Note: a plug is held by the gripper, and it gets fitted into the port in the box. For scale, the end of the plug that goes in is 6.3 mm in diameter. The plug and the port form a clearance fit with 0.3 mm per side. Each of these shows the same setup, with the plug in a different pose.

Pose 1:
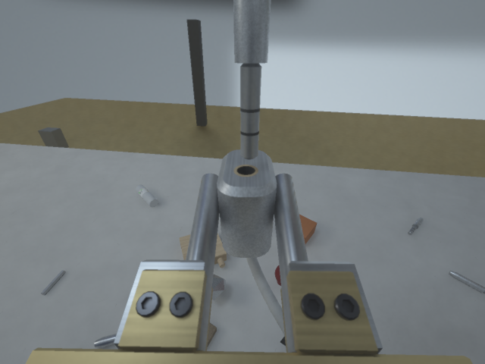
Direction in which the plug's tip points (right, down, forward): [0.00, 0.85, 0.52]
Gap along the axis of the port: 0.47 cm

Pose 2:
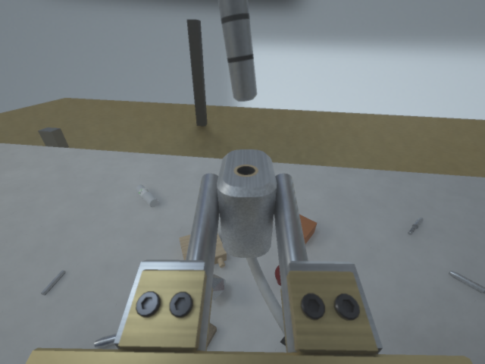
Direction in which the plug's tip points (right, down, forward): [0.14, 0.83, 0.53]
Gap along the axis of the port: 2.68 cm

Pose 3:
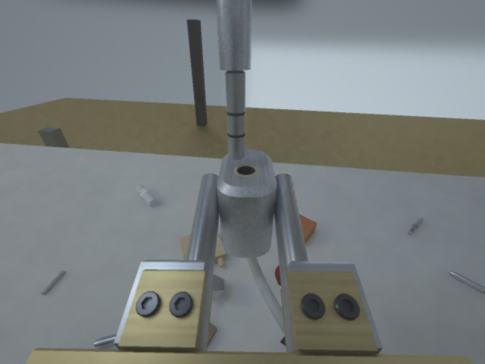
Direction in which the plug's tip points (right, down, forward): [0.00, 0.85, 0.53]
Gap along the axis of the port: 0.29 cm

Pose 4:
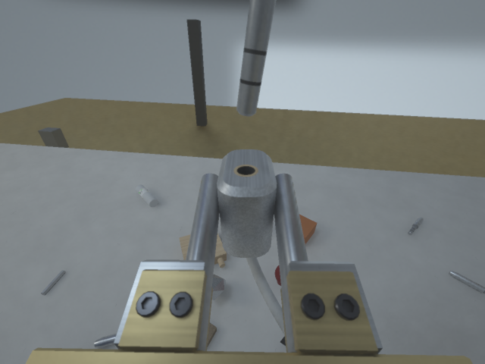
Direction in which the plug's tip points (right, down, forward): [-0.14, 0.81, 0.56]
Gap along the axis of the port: 2.07 cm

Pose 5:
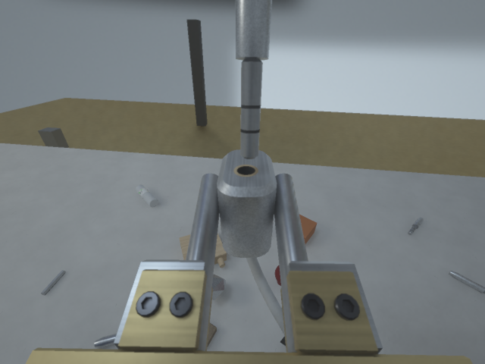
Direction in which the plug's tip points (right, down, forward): [-0.01, 0.90, 0.43]
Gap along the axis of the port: 0.59 cm

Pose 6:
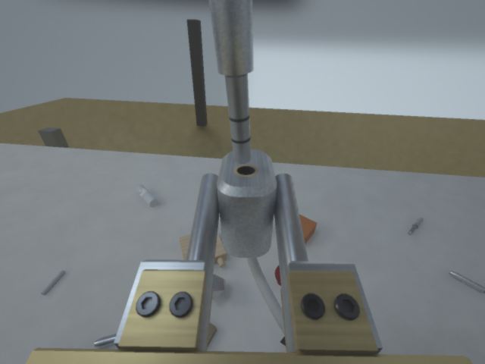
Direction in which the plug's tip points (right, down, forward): [0.06, 0.74, 0.67]
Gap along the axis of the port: 0.38 cm

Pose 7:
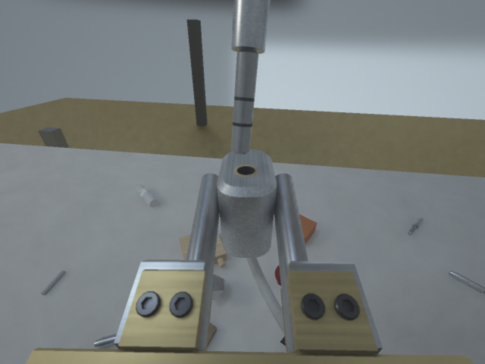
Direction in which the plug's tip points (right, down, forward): [-0.08, 0.93, 0.37]
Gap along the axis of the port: 0.84 cm

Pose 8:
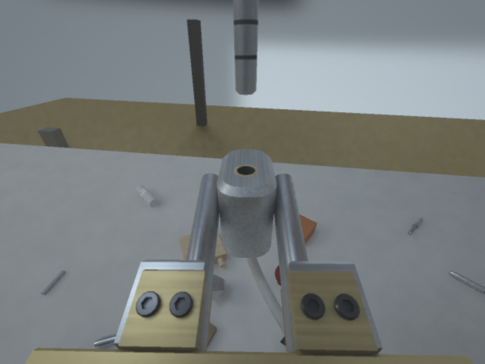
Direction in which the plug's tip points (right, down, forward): [0.01, 0.84, 0.54]
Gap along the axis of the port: 2.67 cm
